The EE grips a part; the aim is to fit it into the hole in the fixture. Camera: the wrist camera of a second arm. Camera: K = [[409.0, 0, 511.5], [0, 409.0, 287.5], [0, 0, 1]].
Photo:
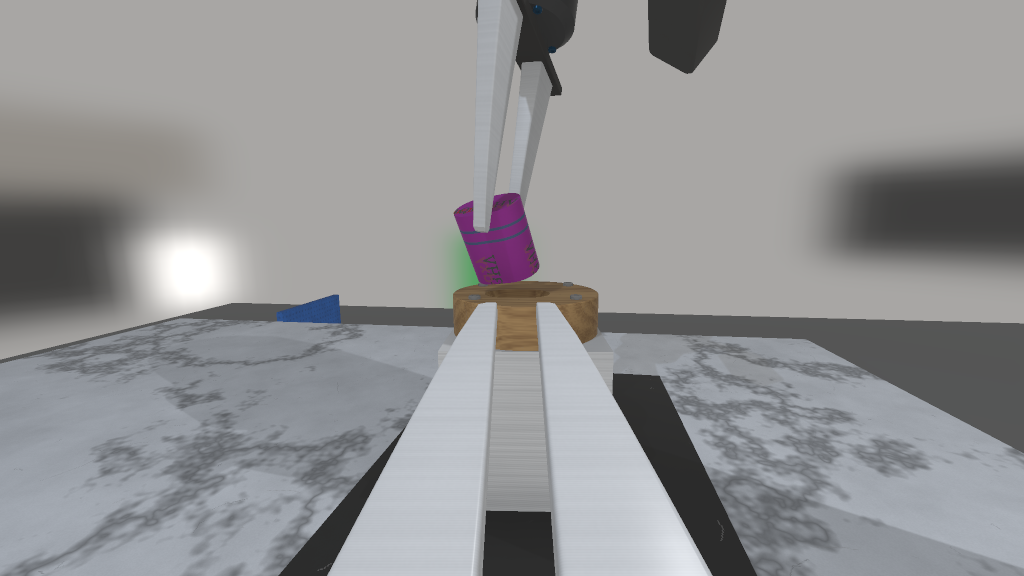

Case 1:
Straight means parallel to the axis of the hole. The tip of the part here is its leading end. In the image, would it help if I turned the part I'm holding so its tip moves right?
No

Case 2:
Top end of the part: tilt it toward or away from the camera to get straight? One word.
away

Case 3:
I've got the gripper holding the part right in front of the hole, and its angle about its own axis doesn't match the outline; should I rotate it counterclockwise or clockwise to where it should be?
Rotate it 17° counterclockwise.

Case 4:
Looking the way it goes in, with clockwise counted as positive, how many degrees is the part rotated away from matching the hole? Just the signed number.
+17

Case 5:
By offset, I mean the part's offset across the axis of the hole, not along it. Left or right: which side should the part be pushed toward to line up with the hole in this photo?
right

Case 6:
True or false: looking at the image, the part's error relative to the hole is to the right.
False
